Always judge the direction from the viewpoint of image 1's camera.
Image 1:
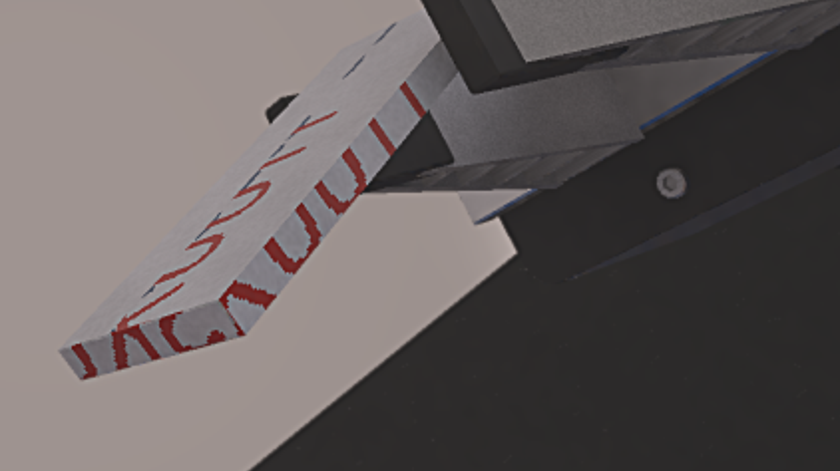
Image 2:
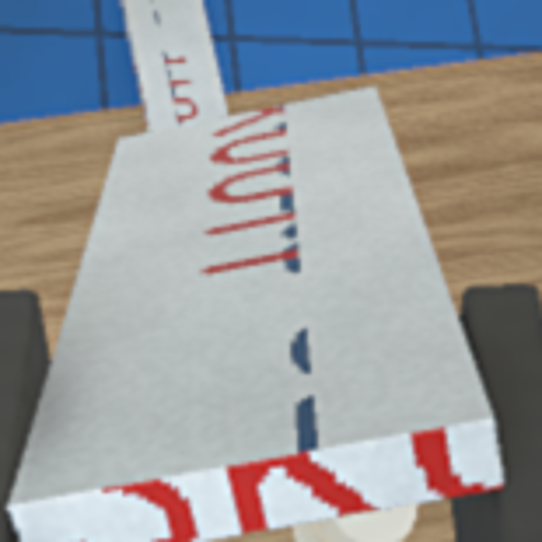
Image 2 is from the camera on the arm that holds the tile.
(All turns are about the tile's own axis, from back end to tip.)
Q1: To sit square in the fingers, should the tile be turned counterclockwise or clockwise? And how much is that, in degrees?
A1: Counterclockwise, 11°
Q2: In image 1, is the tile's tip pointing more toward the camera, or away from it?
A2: Toward
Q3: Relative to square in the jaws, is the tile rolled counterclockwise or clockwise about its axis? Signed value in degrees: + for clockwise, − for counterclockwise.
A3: 11
